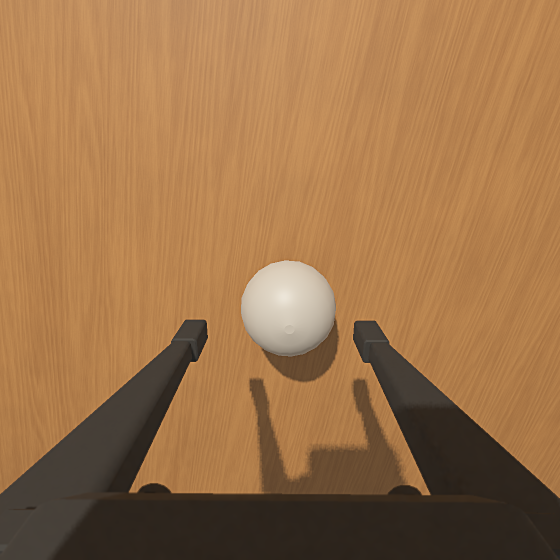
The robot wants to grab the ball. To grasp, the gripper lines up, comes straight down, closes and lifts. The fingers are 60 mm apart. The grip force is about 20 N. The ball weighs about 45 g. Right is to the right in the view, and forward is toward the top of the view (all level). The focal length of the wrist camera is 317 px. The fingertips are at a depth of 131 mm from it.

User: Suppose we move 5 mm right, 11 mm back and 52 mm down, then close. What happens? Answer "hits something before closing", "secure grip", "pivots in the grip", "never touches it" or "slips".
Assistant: secure grip

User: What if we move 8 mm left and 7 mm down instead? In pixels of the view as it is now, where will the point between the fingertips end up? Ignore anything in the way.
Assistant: (263, 321)

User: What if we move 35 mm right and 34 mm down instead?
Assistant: (348, 299)
